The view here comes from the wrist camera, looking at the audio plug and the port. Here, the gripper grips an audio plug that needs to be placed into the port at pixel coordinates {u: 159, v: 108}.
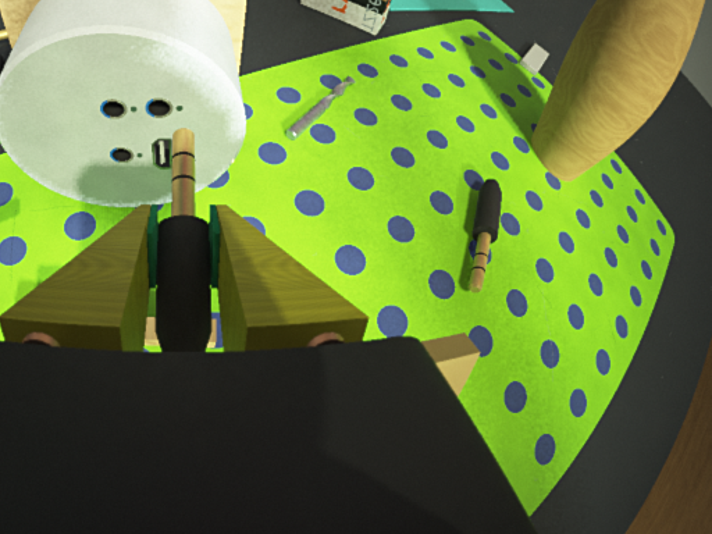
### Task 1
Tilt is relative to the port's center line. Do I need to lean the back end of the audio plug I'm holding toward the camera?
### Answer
Yes.
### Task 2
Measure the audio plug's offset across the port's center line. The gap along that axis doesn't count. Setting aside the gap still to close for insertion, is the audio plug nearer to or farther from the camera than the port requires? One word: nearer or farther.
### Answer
farther
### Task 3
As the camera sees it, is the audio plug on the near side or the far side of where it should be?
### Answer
the far side
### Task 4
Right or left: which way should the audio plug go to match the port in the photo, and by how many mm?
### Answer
Left, 7.3 mm
